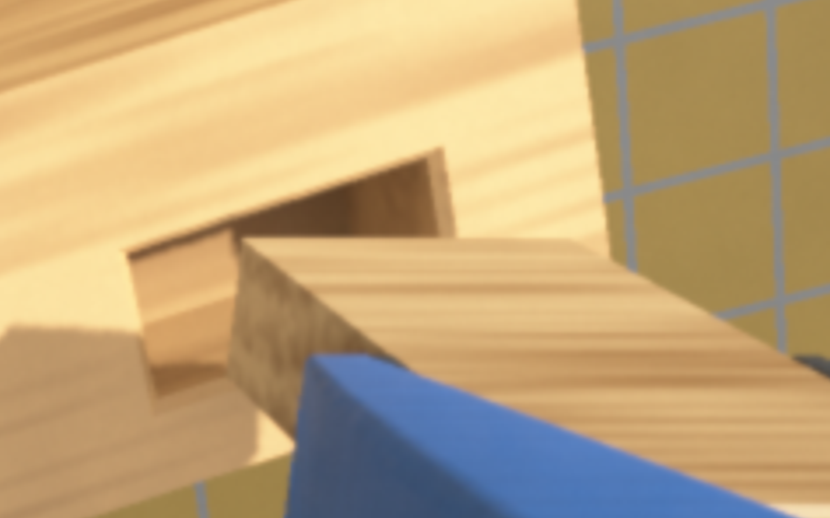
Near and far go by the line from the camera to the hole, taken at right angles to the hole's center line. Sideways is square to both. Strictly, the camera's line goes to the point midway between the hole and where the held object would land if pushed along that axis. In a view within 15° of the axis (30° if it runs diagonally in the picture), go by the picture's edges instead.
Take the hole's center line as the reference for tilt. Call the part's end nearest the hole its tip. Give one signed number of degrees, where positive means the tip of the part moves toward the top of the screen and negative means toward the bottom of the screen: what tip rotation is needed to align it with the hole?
-5.0

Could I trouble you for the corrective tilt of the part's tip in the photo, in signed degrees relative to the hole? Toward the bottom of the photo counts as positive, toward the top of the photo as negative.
+5.0°

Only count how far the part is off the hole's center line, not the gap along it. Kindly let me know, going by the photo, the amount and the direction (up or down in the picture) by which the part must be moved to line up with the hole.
Down, 1.9 mm

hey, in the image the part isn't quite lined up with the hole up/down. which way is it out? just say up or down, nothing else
up

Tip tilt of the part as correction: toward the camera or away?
As correction, the tip should be tilted 4.6° toward the camera.

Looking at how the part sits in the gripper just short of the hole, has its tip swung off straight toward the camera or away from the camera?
Its tip has swung 4.6° away from the camera.

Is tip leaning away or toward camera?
away

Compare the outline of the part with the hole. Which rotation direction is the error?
Clockwise

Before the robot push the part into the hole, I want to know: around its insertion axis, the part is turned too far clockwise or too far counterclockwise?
Too far clockwise

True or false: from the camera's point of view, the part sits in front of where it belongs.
True

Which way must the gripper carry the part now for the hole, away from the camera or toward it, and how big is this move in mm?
Away from the camera, 3.6 mm.

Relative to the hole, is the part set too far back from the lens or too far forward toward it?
Too far forward toward the lens, 3.6 mm.
